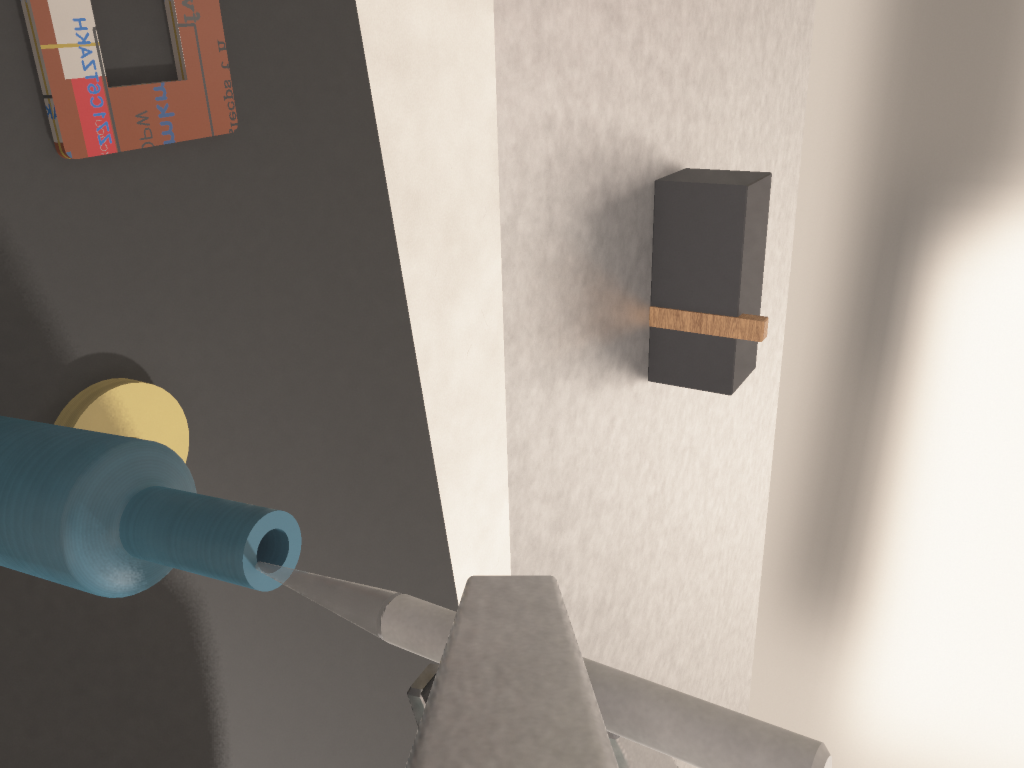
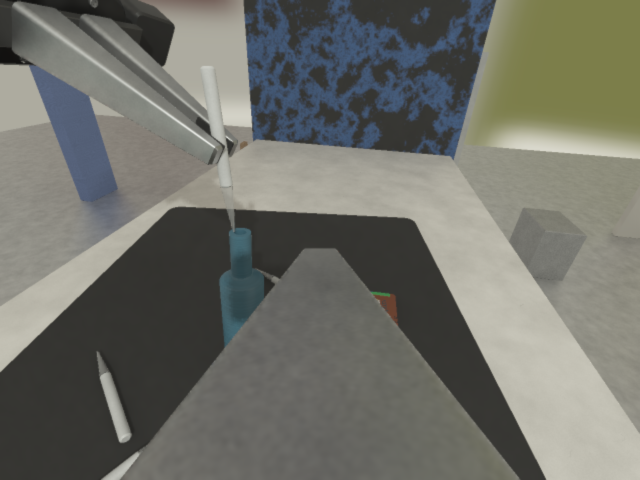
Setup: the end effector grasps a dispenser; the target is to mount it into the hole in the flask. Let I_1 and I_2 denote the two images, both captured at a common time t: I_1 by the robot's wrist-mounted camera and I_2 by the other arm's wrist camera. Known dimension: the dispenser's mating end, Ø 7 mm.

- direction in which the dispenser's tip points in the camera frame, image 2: [0.02, 0.89, 0.46]
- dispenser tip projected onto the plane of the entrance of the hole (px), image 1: (257, 565)
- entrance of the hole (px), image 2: (240, 232)
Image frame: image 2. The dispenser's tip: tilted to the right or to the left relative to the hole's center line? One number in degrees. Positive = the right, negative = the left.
6
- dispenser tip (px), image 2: (234, 231)
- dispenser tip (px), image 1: (258, 565)
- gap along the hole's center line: 0 mm
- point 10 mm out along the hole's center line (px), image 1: (319, 561)
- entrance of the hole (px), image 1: (273, 550)
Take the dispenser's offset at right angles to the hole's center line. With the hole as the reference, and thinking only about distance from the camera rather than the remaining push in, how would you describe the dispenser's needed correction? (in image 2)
Closer to the camera
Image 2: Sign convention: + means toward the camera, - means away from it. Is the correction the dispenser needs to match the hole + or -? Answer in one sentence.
The correction is +.
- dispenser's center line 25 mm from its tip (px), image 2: (227, 193)
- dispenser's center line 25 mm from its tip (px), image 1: (371, 608)
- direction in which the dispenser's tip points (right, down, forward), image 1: [-0.82, -0.14, 0.55]
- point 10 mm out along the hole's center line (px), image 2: (239, 217)
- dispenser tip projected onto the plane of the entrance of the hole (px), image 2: (234, 231)
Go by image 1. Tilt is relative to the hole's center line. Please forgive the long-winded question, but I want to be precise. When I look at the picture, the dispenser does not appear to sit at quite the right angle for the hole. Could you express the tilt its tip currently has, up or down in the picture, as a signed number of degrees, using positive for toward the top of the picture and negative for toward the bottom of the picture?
+5°
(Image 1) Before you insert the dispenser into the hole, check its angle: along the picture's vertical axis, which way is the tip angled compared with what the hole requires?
Up
